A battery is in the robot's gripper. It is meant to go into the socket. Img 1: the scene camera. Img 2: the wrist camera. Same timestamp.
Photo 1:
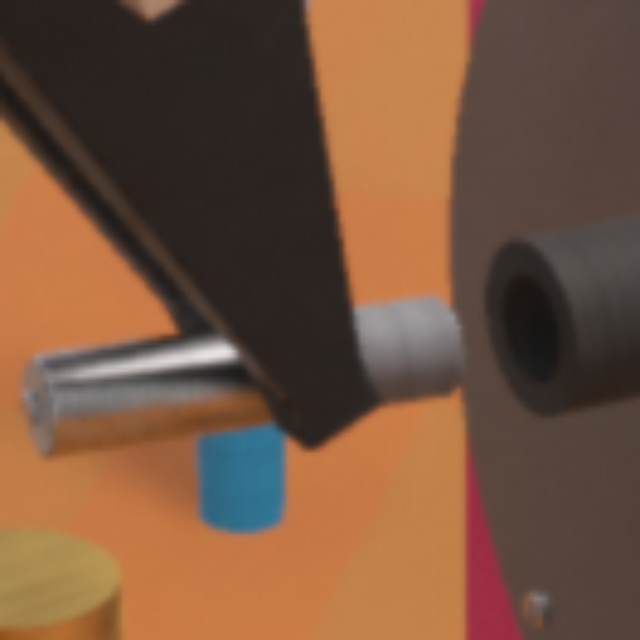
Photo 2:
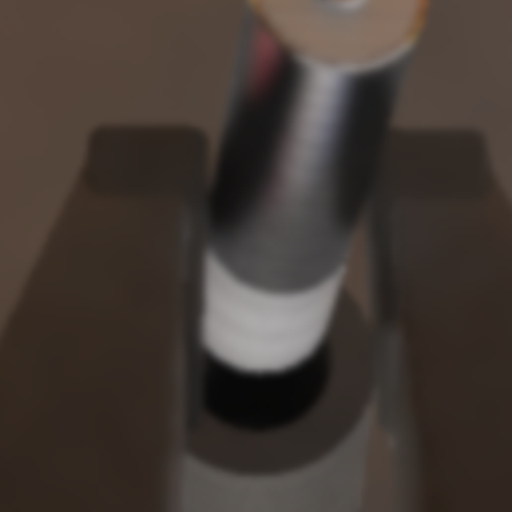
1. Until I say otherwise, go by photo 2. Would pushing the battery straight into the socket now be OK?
No. Swing the battery's rear end 6° left, pivoting on its leading end. Then guide it straight in.
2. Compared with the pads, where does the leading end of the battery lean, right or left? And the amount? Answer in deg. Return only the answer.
6° left
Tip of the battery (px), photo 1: (444, 345)
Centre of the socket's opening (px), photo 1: (530, 328)
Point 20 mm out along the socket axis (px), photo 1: (360, 364)
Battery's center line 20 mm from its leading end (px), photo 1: (262, 373)
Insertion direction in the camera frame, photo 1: [0.90, -0.14, 0.41]
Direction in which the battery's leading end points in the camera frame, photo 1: [0.94, -0.11, 0.32]
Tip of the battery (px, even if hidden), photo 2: (258, 305)
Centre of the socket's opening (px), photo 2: (257, 359)
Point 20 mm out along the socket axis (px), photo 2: (258, 244)
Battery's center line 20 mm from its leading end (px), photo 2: (290, 180)
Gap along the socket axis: 10.3 mm
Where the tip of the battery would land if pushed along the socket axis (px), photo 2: (257, 361)
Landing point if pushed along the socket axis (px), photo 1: (530, 327)
